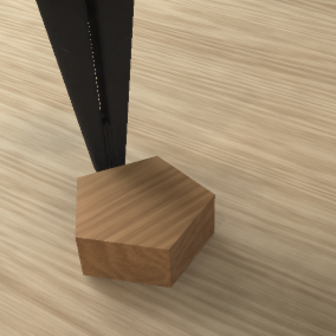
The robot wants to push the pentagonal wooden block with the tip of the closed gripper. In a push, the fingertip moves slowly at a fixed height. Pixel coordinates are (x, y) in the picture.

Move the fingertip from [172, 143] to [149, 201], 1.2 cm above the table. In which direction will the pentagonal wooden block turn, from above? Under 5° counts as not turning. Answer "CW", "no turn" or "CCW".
no turn
